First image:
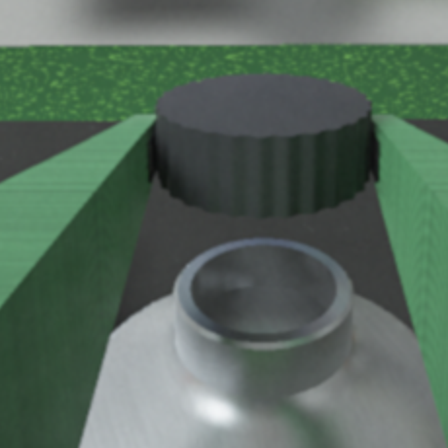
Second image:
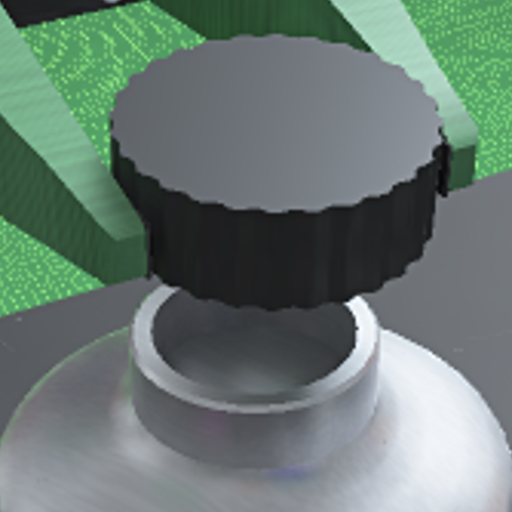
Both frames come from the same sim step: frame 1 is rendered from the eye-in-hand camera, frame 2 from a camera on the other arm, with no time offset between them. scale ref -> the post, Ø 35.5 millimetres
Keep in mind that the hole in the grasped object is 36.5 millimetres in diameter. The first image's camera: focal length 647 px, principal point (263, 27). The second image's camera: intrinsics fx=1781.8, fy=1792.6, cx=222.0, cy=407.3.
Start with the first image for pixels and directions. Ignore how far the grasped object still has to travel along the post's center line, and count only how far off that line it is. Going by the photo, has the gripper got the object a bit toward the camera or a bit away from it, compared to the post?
A bit away from the camera, 5.1 mm.
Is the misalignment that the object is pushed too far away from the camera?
Yes
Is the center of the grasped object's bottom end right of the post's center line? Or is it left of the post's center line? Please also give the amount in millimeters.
0.0 mm
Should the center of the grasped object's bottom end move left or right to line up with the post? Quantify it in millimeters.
0.0 mm
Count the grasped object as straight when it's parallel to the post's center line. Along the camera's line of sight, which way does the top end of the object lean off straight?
Away from the camera
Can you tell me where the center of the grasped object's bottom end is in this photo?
(263, 169)
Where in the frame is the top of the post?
(263, 284)
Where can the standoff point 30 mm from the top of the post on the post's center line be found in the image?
(263, 142)
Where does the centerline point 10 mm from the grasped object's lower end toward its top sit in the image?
(263, 121)
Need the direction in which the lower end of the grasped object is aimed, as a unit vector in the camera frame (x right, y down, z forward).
[0.00, 0.98, 0.18]
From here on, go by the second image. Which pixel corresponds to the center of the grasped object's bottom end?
(272, 212)
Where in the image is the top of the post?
(254, 329)
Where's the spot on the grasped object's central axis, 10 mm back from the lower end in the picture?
(275, 146)
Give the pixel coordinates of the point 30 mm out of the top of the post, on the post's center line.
(255, 141)
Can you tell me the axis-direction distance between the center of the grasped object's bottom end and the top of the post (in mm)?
22.2
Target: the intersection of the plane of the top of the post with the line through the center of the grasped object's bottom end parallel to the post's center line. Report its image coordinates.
(270, 349)
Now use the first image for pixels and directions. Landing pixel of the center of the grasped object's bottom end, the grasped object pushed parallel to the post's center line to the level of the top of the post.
(263, 269)
